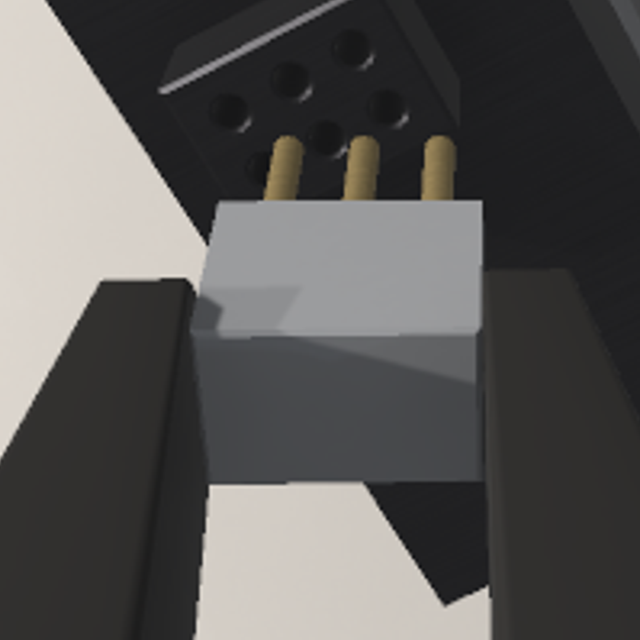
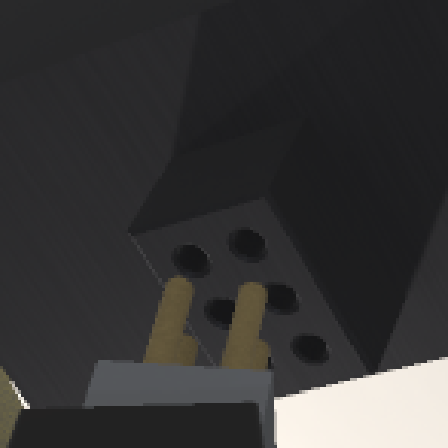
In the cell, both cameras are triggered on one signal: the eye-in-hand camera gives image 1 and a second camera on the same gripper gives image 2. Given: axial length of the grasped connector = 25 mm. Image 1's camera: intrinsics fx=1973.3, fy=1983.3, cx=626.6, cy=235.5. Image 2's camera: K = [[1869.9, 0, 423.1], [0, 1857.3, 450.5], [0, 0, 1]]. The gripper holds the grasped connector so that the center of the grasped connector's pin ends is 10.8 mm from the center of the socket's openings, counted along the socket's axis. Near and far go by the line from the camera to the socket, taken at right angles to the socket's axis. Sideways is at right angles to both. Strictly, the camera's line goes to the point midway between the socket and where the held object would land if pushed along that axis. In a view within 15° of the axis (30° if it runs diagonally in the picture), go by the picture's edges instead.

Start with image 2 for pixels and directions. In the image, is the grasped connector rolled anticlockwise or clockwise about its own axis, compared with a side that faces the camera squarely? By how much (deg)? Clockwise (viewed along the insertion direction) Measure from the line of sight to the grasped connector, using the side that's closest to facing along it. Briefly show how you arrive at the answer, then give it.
Across its tip, its midline runs from [174, 344] to [265, 350]
Square to the camera, that would run from [175, 336] to [265, 358]
So it's rolled about 13° anticlockwise
So: 13° anticlockwise

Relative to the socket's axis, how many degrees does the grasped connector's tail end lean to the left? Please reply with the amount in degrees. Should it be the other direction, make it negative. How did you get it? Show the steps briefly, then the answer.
Tip at [220, 347]
10 mm back along its center line: [197, 443]
If it were straight, that would be at [174, 438]
The difference has a component of 22.8 px to the right
At about 15.08 px/mm, that's 22.8 / 15.08 = 1.5 mm
Its tail end leans asin(1.5 / 10) = 9° that way, so its tip points to the left
So: -9

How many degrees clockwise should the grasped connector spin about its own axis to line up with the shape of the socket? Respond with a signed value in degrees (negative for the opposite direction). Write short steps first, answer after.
Across its tip, its midline runs from [174, 344] to [265, 350]
Matched to the socket, that would run from [181, 360] to [259, 333]
So it's rolled about 27° clockwise
So: -27

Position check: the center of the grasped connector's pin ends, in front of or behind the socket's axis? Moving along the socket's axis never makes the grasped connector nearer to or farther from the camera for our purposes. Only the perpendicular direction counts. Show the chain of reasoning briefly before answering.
Image 2: tip at [220, 347], socket at [251, 305]
Image 1: tip at [366, 181], socket at [309, 111]
Let g be the gap along the axis, d the offset away from image 2's camera, and s the offset to the right in image 2
s ≈ -0.7 mm
In image 2 it looks 3.6 mm out along the axis: 0.66 g + 0.75 d = 3.6
In image 1 it looks 4.7 mm across the axis (right is positive): -0.99 d - 0.15 s = 4.7
Solving: g = 10.7 mm, d = -4.6 mm
So: in front
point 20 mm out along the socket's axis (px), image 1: [286, 220]
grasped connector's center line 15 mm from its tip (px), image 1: [352, 307]
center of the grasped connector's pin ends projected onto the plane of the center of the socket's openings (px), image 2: [264, 260]
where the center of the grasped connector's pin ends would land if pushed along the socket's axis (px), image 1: [373, 125]
